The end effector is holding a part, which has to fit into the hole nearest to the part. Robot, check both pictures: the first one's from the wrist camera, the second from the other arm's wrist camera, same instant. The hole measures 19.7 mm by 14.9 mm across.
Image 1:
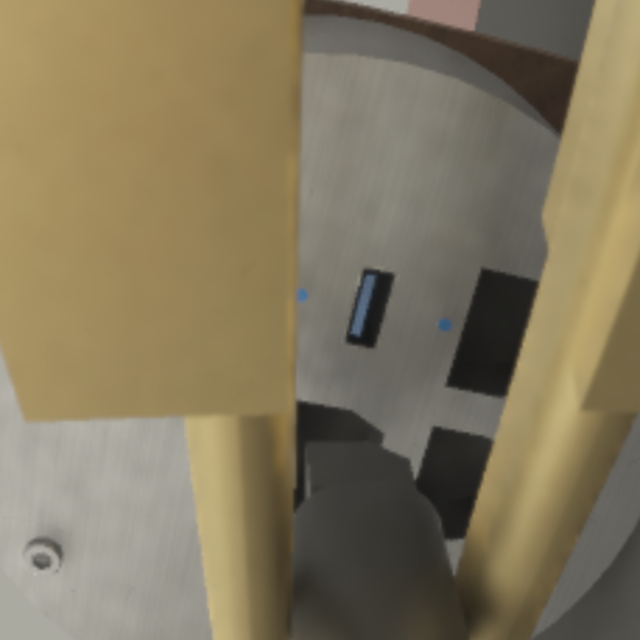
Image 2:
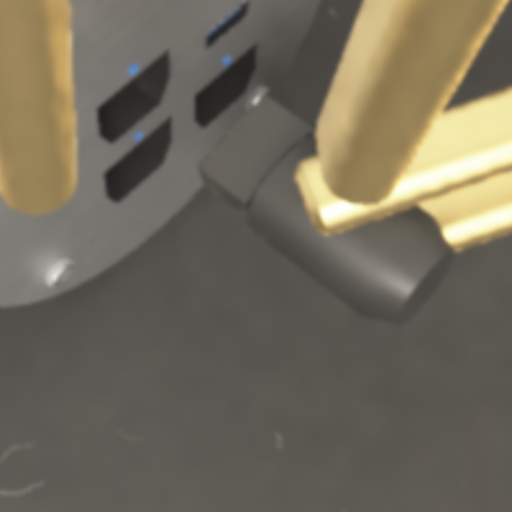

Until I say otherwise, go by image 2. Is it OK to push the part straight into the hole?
Not yet. Twist the part 13° clockwise, as seen from its tail end. Move the part 4.8 mm toward the bottom of the picture and 4.2 mm nearer to the camera. Then guide it straight in.
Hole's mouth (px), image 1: (327, 463)
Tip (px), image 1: (357, 501)
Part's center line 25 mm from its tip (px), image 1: (372, 607)
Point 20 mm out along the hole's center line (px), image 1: (335, 533)
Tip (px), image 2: (235, 146)
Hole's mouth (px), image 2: (134, 101)
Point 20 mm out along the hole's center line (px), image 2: (210, 159)
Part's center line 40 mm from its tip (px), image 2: (405, 272)
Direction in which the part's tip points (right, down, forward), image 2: [-0.70, -0.56, 0.44]
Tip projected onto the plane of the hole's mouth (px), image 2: (157, 87)
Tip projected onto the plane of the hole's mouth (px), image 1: (346, 431)

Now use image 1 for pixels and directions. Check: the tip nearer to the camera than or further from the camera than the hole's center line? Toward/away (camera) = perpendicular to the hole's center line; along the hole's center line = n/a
Nearer

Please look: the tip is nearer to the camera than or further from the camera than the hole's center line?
Nearer
